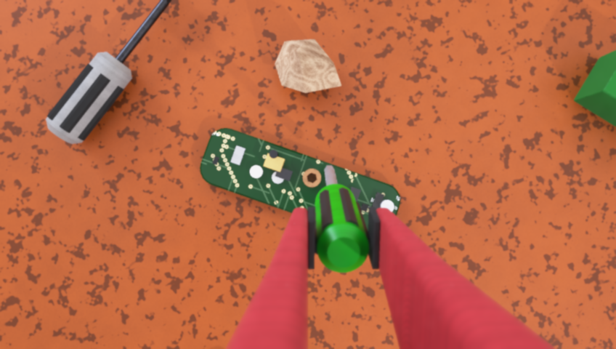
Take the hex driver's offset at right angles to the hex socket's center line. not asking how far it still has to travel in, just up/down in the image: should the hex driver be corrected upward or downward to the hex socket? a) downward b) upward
a
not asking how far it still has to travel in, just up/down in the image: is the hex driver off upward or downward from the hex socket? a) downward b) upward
b
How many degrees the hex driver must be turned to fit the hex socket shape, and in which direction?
19° clockwise
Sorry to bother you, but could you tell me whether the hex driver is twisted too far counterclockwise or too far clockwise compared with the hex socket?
Counterclockwise
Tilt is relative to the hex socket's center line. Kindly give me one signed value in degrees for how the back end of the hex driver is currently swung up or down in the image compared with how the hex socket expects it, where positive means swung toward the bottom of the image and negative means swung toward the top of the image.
+16°
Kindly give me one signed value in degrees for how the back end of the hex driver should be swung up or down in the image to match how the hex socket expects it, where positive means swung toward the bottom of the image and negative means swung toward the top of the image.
-16°
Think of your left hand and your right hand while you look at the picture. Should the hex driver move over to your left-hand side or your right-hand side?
It should move over to the left-hand side.
